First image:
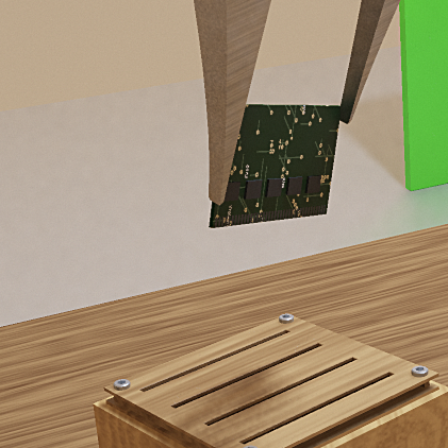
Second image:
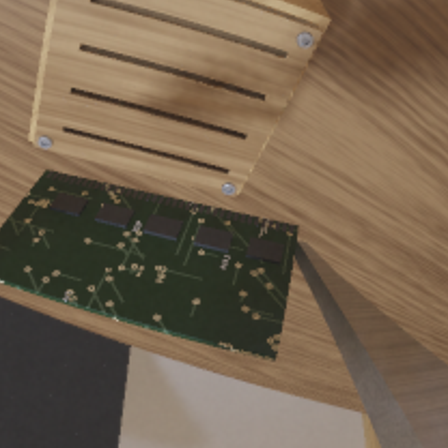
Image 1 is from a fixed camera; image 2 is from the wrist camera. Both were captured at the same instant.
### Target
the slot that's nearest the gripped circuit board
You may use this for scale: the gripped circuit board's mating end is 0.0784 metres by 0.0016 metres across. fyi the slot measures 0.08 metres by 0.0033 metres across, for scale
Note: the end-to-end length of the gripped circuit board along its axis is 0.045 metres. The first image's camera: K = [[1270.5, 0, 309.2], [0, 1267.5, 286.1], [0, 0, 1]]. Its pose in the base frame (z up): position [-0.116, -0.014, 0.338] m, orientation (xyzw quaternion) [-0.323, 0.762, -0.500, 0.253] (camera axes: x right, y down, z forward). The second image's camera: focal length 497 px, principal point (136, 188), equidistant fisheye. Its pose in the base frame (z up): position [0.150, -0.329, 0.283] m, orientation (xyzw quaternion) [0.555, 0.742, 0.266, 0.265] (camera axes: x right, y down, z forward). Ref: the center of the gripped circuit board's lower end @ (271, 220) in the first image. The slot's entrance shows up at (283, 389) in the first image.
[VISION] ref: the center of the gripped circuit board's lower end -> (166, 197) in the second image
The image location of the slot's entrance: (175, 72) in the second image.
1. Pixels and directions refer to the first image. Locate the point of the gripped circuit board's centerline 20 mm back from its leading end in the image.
(278, 169)
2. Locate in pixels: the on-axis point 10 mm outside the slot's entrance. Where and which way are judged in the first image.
(282, 367)
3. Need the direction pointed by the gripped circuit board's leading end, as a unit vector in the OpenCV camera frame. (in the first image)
[-0.13, 0.97, 0.22]
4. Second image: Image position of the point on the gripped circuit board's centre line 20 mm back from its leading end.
(144, 244)
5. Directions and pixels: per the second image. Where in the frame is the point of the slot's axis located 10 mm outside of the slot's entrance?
(174, 84)
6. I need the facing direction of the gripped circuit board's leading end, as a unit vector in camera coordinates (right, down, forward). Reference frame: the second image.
[0.33, -0.60, 0.73]
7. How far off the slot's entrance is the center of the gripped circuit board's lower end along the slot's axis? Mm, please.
73.3 mm
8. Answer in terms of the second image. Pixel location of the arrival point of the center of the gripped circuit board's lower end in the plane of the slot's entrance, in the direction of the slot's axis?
(175, 71)
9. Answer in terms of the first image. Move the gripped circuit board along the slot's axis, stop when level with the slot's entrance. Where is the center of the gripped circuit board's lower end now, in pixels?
(284, 389)
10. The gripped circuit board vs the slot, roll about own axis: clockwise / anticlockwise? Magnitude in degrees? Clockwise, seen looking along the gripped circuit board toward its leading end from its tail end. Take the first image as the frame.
anticlockwise, 15°
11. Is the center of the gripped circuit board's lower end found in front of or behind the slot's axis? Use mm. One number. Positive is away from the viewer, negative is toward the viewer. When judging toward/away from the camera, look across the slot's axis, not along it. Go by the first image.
-0.3
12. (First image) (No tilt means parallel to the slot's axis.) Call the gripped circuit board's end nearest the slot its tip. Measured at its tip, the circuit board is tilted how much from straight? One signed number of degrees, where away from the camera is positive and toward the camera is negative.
-9°
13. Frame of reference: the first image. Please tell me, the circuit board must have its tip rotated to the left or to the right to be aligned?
To the right.
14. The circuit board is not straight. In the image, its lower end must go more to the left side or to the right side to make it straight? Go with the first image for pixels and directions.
right
